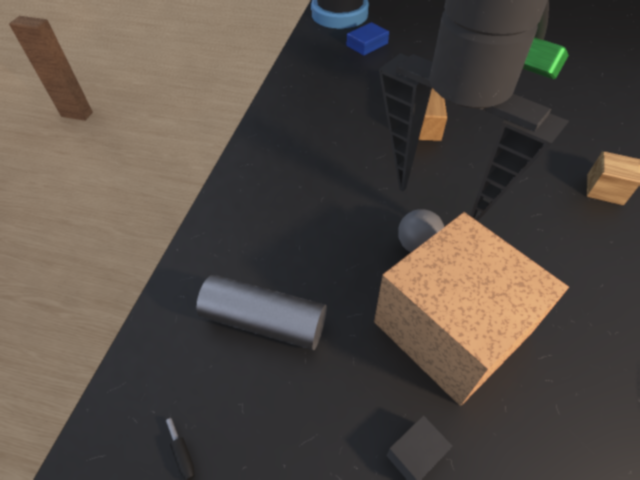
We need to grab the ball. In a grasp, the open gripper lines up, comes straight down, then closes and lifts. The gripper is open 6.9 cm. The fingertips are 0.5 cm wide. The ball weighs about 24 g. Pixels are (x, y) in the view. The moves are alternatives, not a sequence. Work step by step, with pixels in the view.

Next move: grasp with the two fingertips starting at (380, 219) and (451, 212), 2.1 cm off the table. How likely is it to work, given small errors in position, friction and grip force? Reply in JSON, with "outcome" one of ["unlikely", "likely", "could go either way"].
Way in: clear.
The fingers overlap it by 1.3 cm from their tips.
They meet a corner or a slope.
That's too steep for friction to hold.
Answer: {"outcome": "unlikely"}

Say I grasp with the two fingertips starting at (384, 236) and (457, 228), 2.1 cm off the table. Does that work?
Way in: clear.
The fingers overlap it by 2.1 cm from their tips.
Width at the pads: 4.1 cm
Once gripped, the pads press on it head-on.
Weight: about 24 g
Center of mass: (421, 232), 0.1 cm horizontally from the middle of where it's gripped
The pads can hold that.
Answer: Yes.
